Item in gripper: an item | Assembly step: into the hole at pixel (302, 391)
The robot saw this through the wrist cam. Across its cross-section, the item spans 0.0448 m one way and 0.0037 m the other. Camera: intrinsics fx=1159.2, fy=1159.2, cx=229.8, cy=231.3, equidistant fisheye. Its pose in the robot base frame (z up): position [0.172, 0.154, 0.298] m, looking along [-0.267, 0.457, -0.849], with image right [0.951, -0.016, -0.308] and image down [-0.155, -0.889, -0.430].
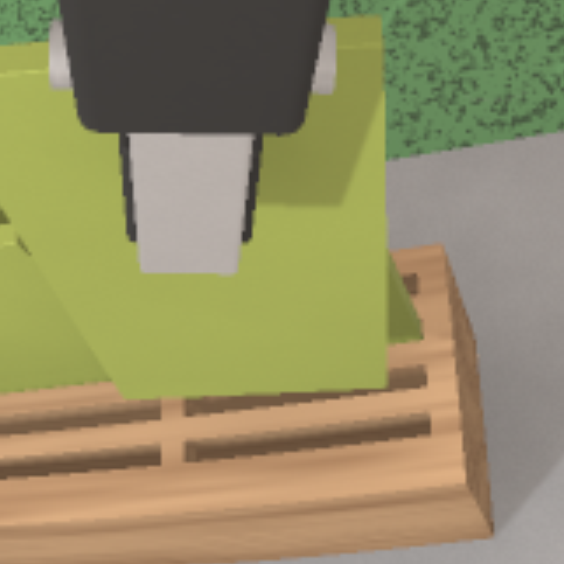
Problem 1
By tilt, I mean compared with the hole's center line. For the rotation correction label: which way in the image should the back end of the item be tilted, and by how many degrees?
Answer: Left, 11°
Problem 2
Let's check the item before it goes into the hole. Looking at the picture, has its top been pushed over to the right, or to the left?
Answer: Right
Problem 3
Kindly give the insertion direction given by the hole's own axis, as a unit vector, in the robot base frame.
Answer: [0.00, 0.00, -1.00]
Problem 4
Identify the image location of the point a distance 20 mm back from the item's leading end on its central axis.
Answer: (240, 341)
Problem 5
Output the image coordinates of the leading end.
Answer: (254, 384)
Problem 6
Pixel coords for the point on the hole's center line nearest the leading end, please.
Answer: (282, 367)
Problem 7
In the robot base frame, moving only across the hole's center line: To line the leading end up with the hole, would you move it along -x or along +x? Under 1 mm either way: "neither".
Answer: +x
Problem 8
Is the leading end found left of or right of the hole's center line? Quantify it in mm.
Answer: 5 mm left
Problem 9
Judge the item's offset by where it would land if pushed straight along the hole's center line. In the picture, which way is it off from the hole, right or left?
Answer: left
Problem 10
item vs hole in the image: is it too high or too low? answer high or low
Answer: low
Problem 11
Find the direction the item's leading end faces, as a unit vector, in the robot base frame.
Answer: [-0.19, 0.00, -0.98]
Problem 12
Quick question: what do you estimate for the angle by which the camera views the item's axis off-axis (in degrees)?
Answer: 20
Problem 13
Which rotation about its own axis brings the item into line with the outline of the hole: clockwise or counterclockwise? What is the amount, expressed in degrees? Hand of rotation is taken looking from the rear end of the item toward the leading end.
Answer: 1° counterclockwise
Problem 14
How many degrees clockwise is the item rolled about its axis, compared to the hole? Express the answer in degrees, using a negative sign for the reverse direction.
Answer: 1
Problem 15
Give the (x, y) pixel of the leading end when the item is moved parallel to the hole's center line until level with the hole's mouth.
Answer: (275, 407)
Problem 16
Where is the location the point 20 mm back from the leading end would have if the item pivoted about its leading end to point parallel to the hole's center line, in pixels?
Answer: (216, 343)
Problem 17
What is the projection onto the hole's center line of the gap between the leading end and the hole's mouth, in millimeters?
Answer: 14
